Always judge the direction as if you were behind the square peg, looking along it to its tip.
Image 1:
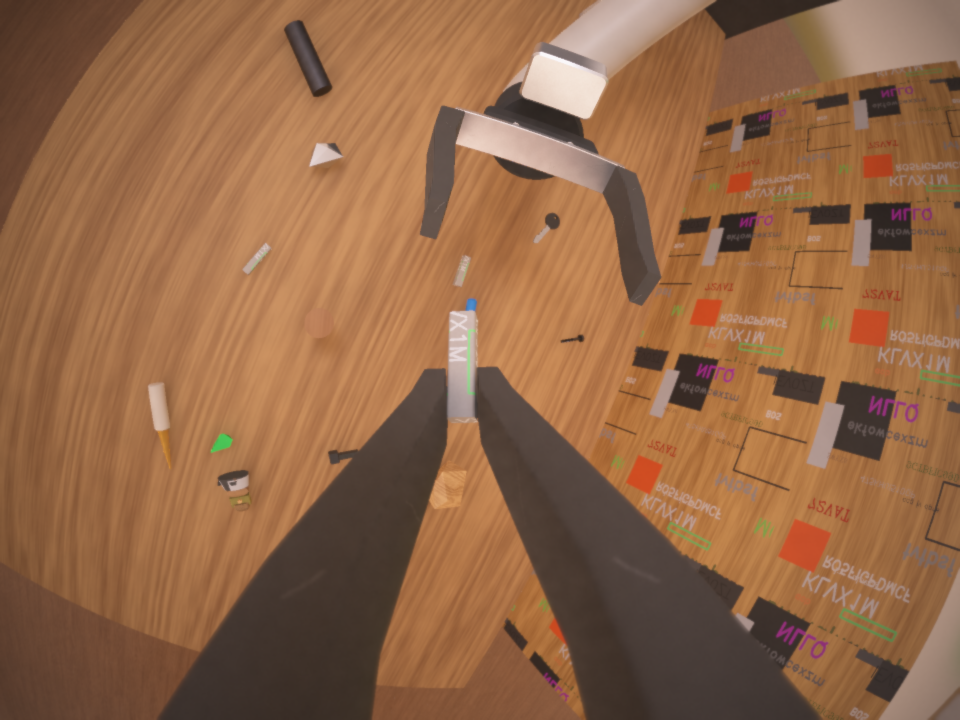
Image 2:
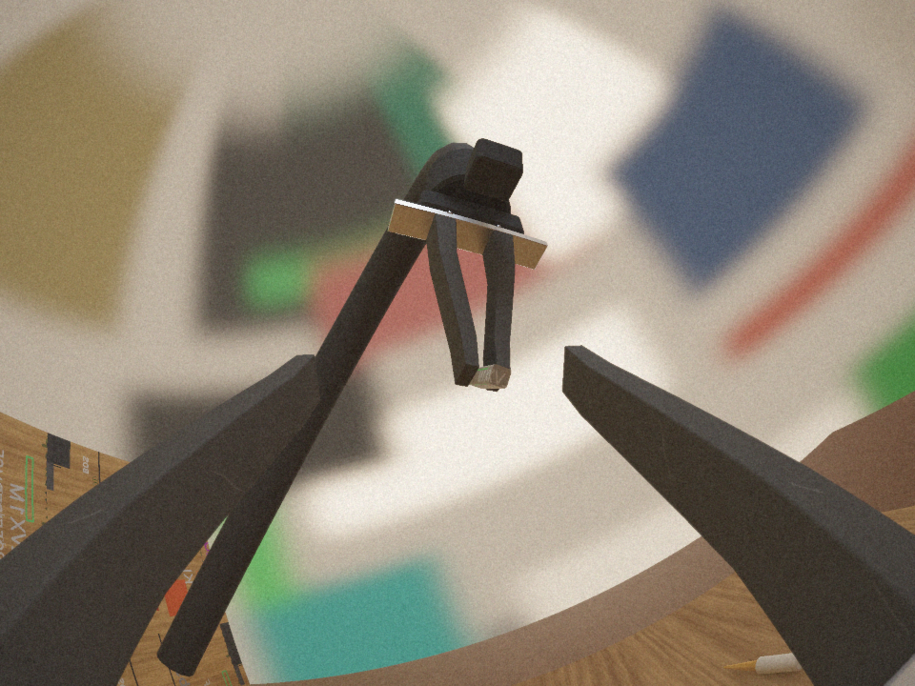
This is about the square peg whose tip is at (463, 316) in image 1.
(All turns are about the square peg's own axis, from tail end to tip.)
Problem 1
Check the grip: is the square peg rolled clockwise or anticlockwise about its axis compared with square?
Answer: Anticlockwise
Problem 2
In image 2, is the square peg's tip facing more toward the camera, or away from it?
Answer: Toward
